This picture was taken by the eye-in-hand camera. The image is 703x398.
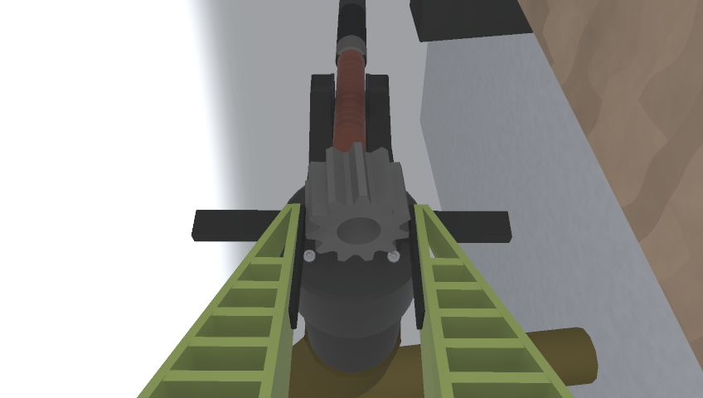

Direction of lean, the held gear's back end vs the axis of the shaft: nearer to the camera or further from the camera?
Further

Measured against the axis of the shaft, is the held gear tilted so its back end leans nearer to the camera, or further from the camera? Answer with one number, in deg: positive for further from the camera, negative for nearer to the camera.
4.8

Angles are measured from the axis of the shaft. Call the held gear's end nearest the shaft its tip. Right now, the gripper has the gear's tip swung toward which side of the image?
Left

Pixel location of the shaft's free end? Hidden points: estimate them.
[349, 145]

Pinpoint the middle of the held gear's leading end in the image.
[353, 178]

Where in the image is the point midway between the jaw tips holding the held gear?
[357, 213]

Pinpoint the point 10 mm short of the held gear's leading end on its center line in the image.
[356, 209]

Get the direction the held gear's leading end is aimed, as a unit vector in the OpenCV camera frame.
[-0.07, -0.76, 0.65]

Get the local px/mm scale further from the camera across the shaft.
3.0

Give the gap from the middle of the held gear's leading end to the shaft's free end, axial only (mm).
13.3

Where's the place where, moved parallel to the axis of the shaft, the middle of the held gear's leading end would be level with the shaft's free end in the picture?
[354, 145]

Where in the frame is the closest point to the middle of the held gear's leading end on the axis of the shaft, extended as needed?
[348, 178]

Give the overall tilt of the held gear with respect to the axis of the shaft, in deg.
6.5
